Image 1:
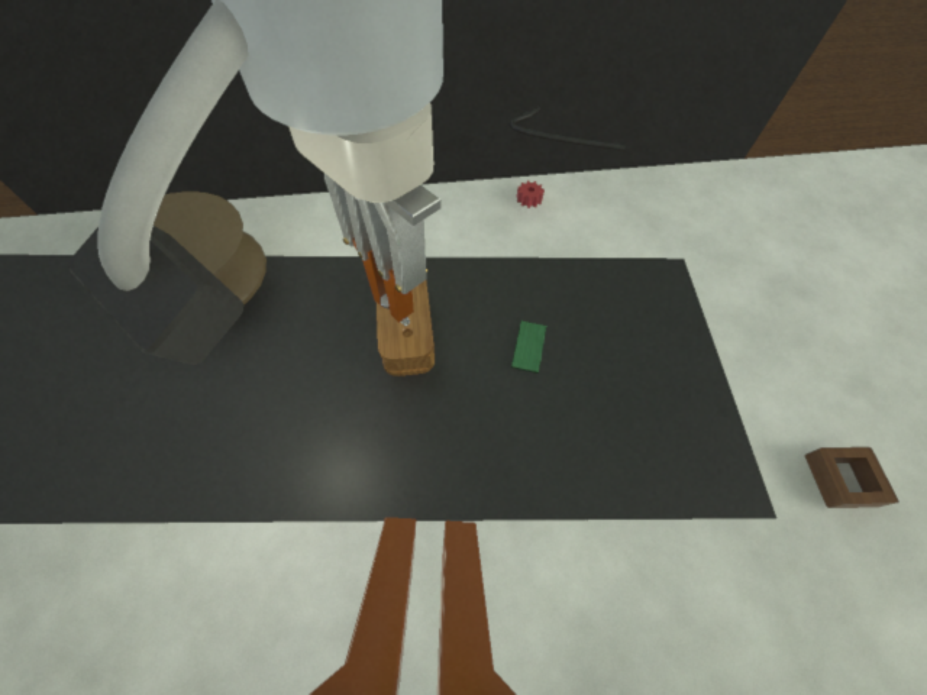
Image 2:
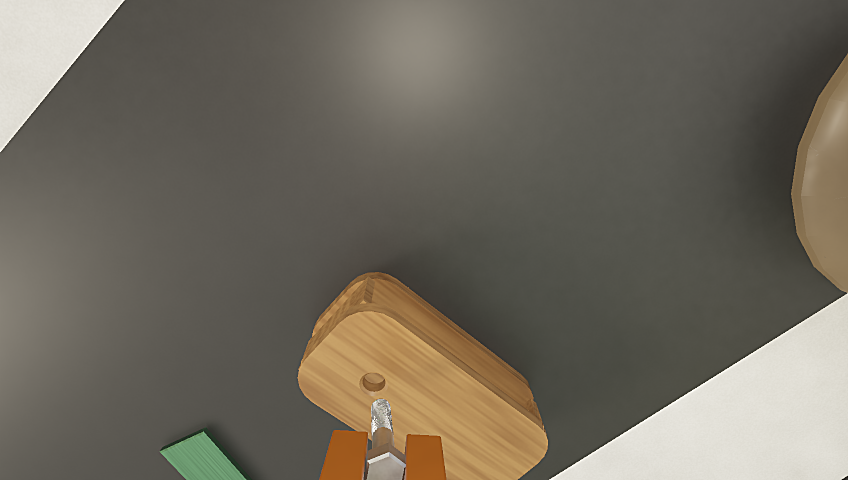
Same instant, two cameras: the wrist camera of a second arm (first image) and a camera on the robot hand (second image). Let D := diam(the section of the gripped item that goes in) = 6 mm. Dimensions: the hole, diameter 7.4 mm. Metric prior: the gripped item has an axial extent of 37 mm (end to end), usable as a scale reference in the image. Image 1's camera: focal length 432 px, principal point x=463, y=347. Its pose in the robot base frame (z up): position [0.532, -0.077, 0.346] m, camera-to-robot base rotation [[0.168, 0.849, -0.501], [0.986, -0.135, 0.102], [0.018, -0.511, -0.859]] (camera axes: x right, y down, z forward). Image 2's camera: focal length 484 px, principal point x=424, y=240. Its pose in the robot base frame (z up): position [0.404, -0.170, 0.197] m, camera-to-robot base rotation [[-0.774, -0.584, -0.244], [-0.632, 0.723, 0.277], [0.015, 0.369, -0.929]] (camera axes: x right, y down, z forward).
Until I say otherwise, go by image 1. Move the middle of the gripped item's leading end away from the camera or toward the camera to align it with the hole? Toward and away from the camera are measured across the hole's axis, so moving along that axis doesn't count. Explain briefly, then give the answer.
Image 1: leading end at x=406, y=322, hole at x=407, y=332
Image 2: leading end at x=380, y=407, hole at x=373, y=384
Let g be the gap along the axis, d the offset away from image 1's camera, and s the offset to the right in image 1
s ≈ 0.4 mm
In image 1 it looks 7.3 mm out along the axis: 0.55 g + 0.84 d = 7.3
In image 2 it looks 3.0 mm across the axis (right is positive): 0.87 d - 0.49 s = 3.0
Solving: g = 7.7 mm, d = 3.7 mm
Final answer: Toward
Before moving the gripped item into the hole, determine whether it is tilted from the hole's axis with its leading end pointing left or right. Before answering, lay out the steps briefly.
Leading end at x=406, y=322
30 mm back along its center line: x=390, y=303
If it were straight, that would be at x=402, y=297
The difference has a component of 12.7 px left
At about 1.48 px/mm, that's 12.7 / 1.48 = 8.6 mm
Its tail end leans asin(8.6 / 30) = 17° that way, so its leading end points right
Final answer: Right
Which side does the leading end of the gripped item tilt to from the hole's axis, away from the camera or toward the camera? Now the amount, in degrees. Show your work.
Leading end at x=406, y=322
30 mm back along its center line: x=390, y=303
If it were straight, that would be at x=402, y=297
The difference has a component of 3.1 px toward the camera
At about 1.17 px/mm, that's 3.1 / 1.17 = 2.6 mm
Its tail end leans asin(2.6 / 30) = 5° that way, so its leading end points away from the camera
Final answer: Away, 5 degrees
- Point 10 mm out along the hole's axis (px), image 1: x=406, y=324
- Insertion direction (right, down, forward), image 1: [-0.02, 0.51, 0.86]
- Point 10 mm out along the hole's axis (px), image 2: x=371, y=405
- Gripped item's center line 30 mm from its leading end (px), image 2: x=384, y=460
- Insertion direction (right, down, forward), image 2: [-0.02, -0.37, 0.93]
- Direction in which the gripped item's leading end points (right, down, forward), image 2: [-0.12, -0.09, 0.99]
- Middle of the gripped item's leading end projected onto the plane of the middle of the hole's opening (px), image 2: x=382, y=390
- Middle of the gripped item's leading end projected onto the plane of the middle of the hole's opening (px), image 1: x=407, y=328
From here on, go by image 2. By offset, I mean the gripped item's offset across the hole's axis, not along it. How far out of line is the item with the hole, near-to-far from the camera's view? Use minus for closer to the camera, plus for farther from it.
+2.1 mm
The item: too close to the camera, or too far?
Too far
